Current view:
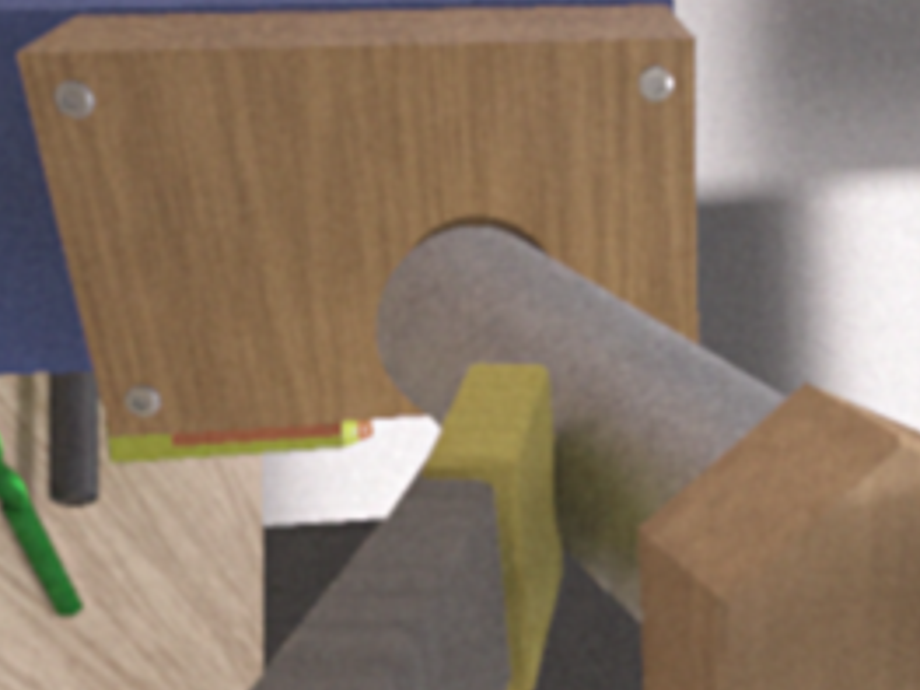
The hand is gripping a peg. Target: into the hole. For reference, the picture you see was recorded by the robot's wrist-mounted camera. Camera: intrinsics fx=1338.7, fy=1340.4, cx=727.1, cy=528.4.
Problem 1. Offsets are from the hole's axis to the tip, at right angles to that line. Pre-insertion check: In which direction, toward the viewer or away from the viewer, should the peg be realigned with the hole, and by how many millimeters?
Away from the viewer, 9.9 mm

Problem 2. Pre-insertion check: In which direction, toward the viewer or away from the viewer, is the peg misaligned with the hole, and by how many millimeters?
Toward the viewer, 9.9 mm

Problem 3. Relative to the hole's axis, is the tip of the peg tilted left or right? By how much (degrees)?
22 deg left

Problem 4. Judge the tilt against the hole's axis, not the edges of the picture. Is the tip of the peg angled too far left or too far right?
Too far left

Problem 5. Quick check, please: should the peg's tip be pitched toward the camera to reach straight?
Yes

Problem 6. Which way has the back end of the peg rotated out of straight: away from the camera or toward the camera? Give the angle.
Toward the camera, 3°

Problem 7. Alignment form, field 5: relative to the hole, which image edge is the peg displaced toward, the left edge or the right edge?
Left edge

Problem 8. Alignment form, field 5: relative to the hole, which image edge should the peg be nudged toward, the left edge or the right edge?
Right edge

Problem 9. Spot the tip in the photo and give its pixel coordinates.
(470, 323)

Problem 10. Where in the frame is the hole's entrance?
(479, 291)

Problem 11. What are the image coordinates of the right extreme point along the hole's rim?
(557, 293)

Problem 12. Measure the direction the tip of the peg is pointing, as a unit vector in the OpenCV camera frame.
[-0.52, -0.40, 0.75]

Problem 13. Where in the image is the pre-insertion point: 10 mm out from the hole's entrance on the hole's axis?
(480, 316)

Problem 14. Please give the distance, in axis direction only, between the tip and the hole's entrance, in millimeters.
39.4

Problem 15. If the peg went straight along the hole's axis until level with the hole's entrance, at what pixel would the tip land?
(470, 221)

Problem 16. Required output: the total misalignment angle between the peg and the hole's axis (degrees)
22
